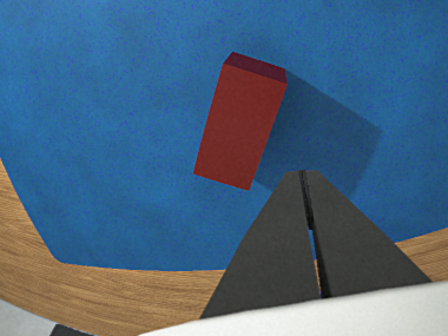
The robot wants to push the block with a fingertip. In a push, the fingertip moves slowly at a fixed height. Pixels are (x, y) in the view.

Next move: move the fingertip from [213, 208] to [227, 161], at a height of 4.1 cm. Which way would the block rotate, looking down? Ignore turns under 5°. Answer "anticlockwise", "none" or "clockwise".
none
